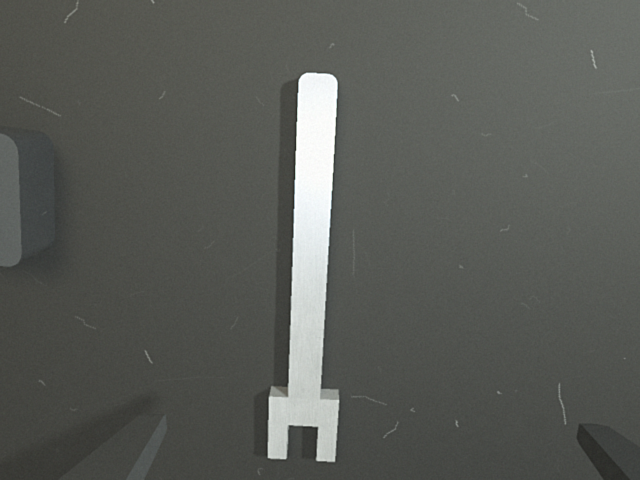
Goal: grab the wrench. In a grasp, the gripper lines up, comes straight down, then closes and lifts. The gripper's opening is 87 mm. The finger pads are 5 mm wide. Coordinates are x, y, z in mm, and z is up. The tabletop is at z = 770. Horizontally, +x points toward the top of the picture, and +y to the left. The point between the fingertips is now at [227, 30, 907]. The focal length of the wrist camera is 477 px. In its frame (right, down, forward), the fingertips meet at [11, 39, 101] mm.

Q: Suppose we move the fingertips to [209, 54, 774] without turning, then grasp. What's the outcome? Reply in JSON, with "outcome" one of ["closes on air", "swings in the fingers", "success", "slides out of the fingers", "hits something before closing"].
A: {"outcome": "success"}

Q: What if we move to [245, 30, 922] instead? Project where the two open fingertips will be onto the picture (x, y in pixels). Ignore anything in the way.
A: [129, 386] and [635, 397]

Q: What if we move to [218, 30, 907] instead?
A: [170, 459] and [571, 468]

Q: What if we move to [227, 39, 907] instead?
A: [122, 421] and [532, 430]
